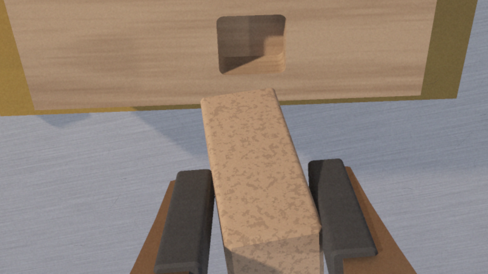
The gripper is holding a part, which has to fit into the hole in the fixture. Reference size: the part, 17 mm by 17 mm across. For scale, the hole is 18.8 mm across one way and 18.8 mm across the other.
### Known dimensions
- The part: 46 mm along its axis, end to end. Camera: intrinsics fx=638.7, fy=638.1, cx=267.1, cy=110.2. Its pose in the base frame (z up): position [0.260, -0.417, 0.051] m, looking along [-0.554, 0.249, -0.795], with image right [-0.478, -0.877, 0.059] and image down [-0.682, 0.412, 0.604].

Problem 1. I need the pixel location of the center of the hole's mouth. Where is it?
(252, 45)

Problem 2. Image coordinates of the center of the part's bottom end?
(240, 120)

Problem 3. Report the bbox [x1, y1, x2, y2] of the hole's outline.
[215, 14, 286, 75]

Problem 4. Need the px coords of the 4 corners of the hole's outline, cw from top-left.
(215, 16), (286, 14), (285, 72), (219, 75)

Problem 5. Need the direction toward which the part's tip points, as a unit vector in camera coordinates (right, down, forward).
[-0.18, -0.56, 0.81]

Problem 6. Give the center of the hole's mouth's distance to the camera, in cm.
17.6 cm

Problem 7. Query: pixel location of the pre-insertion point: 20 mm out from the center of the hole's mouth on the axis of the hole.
(255, 87)

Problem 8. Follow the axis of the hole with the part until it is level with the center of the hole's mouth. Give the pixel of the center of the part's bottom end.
(237, 45)

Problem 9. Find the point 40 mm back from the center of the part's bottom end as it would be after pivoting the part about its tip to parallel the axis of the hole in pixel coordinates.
(245, 255)

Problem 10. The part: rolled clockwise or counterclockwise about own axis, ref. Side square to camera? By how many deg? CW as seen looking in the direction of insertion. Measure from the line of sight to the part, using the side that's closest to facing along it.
clockwise, 7 degrees

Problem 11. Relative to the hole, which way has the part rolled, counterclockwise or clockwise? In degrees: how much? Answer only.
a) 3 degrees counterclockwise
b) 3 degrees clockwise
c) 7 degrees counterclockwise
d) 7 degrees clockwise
a

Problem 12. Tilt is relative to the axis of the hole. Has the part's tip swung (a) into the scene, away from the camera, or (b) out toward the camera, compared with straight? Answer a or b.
a

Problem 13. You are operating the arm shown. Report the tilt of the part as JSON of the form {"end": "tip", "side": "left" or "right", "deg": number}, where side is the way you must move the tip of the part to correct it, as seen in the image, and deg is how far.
{"end": "tip", "side": "right", "deg": 7}

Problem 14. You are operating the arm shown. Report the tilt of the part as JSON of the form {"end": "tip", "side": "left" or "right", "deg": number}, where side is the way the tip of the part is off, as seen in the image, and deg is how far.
{"end": "tip", "side": "left", "deg": 7}

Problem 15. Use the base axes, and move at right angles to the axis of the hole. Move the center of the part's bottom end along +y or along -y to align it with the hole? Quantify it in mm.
-y, 4 mm

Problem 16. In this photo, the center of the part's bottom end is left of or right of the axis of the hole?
left

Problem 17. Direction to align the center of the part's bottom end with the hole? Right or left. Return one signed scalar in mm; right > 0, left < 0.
+4

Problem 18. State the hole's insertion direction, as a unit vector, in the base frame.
[0.00, 0.00, -1.00]

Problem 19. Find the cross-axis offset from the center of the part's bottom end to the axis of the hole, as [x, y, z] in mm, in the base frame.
[-2.1, -3.5, 0.0]

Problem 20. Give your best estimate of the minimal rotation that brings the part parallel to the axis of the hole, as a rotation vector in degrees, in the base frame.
[-7, 1, 0]

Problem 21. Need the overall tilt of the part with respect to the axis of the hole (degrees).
7 degrees
